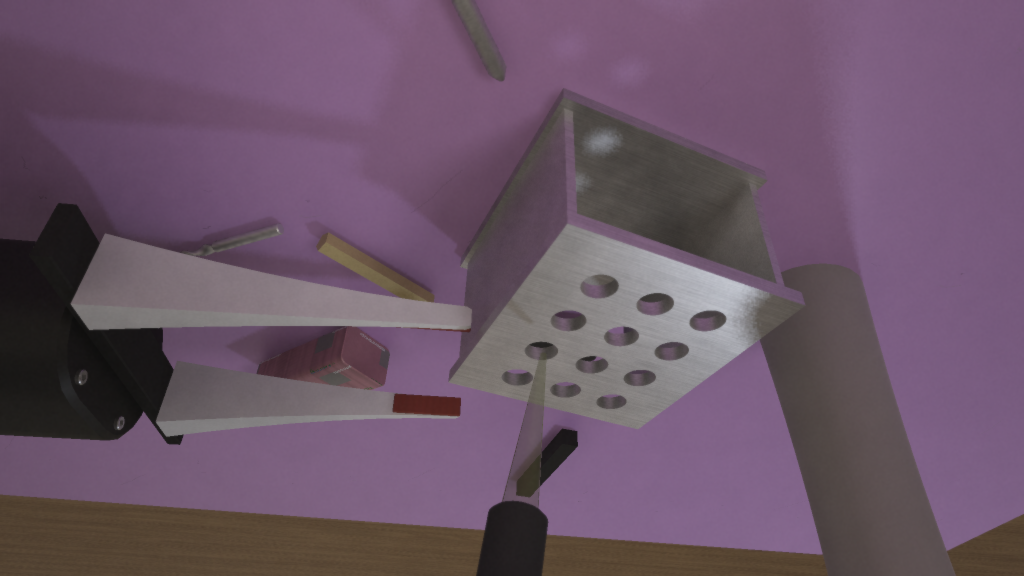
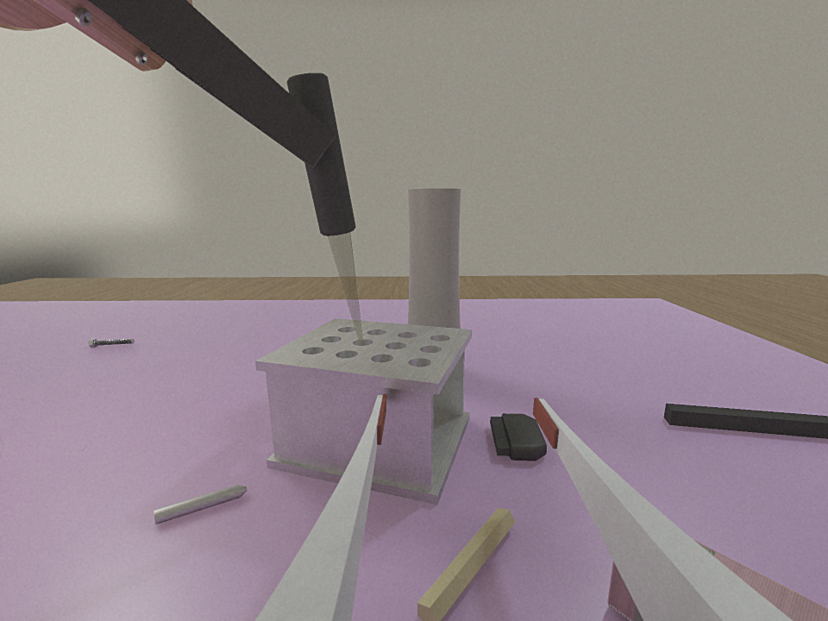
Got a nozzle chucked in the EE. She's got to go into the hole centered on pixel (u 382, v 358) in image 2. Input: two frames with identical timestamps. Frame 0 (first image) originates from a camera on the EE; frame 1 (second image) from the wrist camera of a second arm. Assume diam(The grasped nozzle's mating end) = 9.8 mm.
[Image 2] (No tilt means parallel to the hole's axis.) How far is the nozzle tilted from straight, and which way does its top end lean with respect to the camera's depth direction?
7 degrees, top end toward the camera
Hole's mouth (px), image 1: [541, 351]
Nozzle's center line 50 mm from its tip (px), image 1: [520, 503]
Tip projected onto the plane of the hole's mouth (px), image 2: [362, 358]
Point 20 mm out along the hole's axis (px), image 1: [541, 406]
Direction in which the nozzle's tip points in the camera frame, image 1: [0.15, -0.68, 0.72]
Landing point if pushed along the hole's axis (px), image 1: [543, 334]

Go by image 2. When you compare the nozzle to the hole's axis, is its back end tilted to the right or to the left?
Left
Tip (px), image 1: [543, 354]

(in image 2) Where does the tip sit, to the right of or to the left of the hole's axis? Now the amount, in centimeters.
Left, 1.0 cm
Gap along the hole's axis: 0.8 cm
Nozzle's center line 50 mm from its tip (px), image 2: [340, 239]
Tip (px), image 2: [361, 343]
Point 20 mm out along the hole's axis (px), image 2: [381, 317]

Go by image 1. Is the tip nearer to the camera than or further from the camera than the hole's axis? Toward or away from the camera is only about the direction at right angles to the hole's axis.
Nearer

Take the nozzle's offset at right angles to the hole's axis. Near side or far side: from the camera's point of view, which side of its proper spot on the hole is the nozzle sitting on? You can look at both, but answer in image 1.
Near side
